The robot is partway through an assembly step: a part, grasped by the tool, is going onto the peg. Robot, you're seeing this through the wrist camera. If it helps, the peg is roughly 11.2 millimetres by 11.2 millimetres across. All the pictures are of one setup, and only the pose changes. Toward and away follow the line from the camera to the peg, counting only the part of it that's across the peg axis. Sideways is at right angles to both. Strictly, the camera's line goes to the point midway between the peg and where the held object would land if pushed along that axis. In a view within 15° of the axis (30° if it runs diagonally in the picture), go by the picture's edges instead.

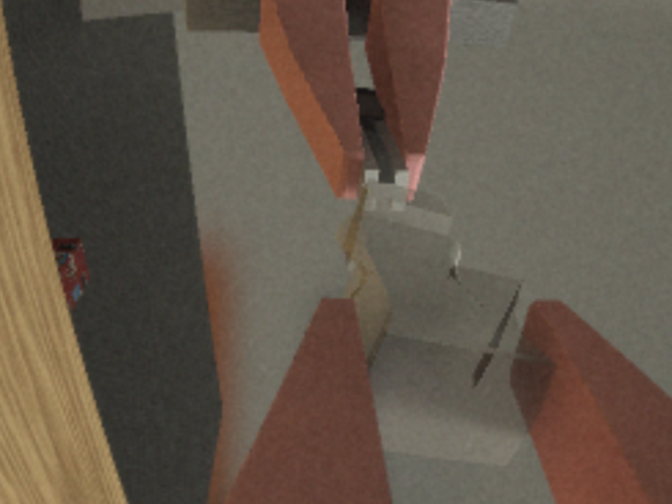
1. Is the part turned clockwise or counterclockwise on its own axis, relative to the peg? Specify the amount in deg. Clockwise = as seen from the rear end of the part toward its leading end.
clockwise, 13°

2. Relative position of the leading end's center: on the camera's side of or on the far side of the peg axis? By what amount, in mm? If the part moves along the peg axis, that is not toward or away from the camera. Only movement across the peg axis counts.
camera's side, 2.8 mm

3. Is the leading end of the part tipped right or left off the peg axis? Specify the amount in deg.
0°

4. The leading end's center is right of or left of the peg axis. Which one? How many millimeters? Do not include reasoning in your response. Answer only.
left, 0.9 mm

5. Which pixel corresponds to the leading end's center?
[392, 222]

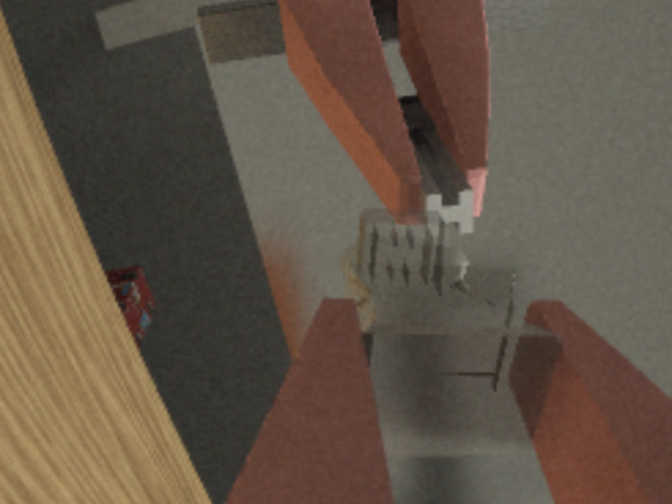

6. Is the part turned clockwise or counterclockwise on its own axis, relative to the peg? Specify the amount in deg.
clockwise, 10°

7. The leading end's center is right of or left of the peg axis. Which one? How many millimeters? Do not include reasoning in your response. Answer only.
left, 14.3 mm

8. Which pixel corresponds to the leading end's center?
[397, 246]

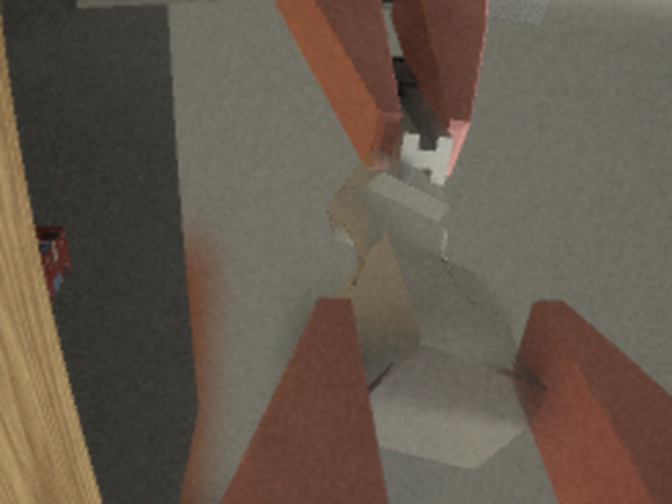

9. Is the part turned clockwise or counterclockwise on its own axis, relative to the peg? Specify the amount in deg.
clockwise, 25°

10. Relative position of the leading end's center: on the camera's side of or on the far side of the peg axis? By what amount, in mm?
far side, 1.5 mm

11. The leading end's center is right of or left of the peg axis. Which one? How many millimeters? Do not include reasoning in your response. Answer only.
left, 11.8 mm

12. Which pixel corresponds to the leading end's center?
[381, 194]

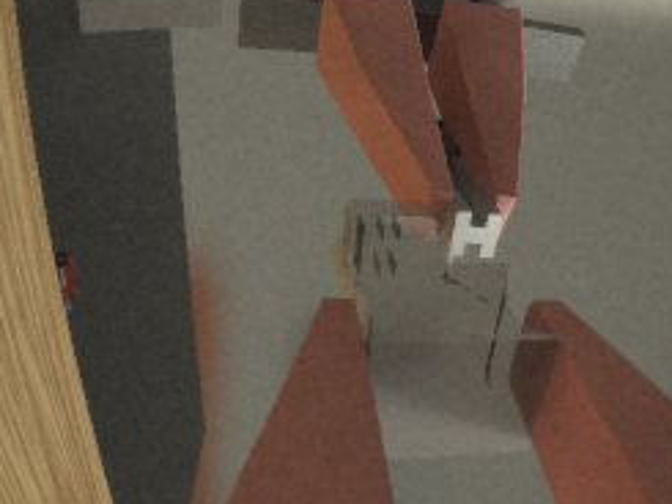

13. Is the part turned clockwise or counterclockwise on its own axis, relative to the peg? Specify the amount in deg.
counterclockwise, 2°

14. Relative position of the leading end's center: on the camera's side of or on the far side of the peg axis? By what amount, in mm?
camera's side, 11.4 mm

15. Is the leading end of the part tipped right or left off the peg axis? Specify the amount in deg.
left, 3°

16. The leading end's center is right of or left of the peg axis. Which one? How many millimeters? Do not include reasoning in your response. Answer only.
left, 19.6 mm

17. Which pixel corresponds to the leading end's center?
[382, 236]

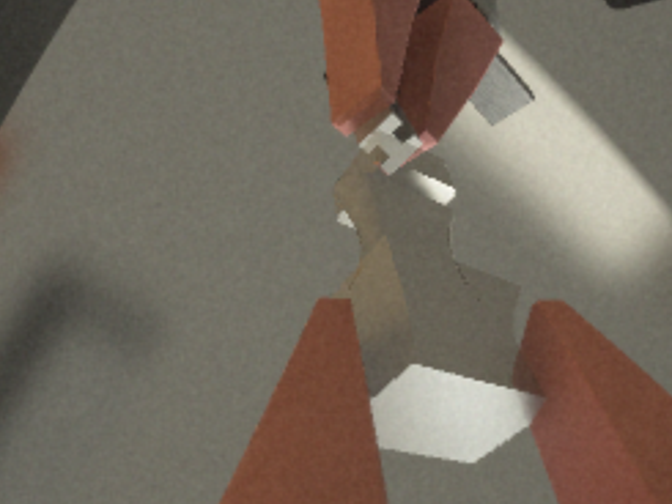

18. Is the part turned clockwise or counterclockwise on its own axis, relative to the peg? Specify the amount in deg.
counterclockwise, 16°

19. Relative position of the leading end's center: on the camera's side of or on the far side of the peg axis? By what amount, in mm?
camera's side, 2.5 mm

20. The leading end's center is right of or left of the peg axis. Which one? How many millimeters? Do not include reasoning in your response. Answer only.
left, 3.2 mm

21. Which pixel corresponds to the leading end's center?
[388, 174]

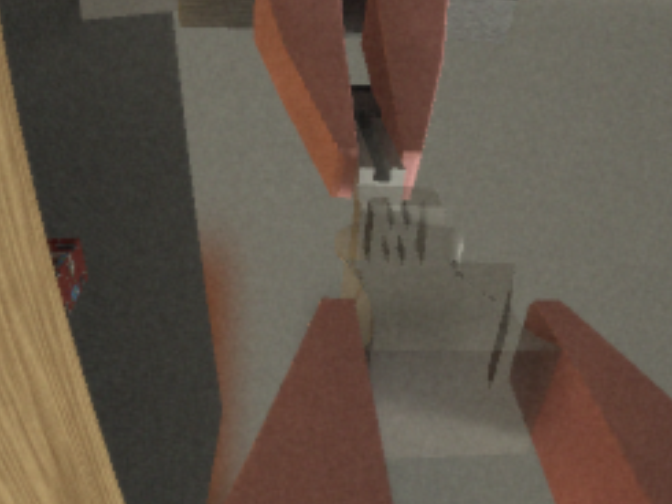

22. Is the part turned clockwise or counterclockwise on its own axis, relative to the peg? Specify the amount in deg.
0°

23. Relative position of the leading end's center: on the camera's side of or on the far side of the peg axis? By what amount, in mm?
0.0 mm

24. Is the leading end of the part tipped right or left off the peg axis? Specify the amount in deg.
0°

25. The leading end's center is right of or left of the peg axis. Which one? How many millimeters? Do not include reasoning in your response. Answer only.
0.0 mm

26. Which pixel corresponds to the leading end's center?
[392, 222]
